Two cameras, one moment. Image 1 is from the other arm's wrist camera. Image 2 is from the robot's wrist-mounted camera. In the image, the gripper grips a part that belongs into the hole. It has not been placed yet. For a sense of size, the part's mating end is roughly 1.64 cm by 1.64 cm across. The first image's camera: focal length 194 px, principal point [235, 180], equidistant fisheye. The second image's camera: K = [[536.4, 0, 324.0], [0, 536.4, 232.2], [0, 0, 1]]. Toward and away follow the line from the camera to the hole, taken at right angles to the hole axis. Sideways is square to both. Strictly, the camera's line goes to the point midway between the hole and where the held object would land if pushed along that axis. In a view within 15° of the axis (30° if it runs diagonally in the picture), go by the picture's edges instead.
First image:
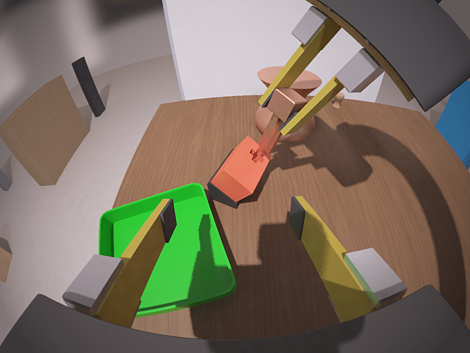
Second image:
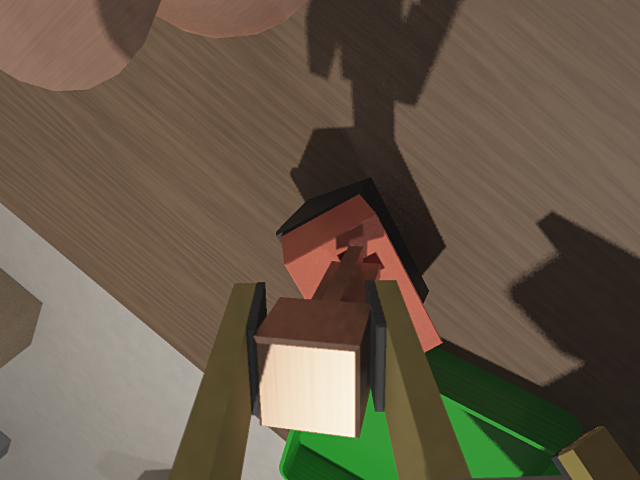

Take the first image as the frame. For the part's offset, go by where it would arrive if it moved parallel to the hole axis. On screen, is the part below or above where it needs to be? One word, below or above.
above
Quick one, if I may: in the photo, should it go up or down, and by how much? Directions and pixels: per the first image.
Down, 1.0 mm
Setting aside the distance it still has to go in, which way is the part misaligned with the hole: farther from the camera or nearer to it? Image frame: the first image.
Farther
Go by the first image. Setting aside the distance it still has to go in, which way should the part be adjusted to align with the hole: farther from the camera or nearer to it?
Nearer
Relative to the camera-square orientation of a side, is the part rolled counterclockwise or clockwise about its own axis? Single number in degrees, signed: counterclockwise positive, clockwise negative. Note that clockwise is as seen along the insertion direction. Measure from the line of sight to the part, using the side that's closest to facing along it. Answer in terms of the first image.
-27
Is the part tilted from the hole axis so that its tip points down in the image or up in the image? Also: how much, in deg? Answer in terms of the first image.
19° down
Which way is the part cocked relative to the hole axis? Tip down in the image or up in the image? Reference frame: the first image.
Down
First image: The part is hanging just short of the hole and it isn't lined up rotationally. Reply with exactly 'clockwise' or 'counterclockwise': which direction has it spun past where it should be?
clockwise
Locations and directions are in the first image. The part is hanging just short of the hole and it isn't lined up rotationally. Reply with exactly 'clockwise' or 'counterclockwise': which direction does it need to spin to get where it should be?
counterclockwise
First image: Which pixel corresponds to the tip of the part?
[264, 149]
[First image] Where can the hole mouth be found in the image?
[257, 155]
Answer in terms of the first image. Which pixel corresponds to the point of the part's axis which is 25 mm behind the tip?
[273, 132]
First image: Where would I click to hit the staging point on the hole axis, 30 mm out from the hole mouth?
[274, 142]
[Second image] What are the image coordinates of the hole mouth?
[357, 272]
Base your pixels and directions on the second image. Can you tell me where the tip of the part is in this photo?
[356, 268]
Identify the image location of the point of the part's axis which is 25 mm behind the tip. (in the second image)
[343, 300]
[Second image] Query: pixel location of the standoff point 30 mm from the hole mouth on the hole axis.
[374, 305]
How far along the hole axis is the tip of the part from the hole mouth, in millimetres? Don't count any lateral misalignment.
9.4 mm
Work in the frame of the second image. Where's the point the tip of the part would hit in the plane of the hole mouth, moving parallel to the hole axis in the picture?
[351, 259]
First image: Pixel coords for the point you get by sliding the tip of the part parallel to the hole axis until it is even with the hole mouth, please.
[259, 153]
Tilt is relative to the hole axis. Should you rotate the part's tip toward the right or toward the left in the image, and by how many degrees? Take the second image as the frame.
Toward the left, 18°
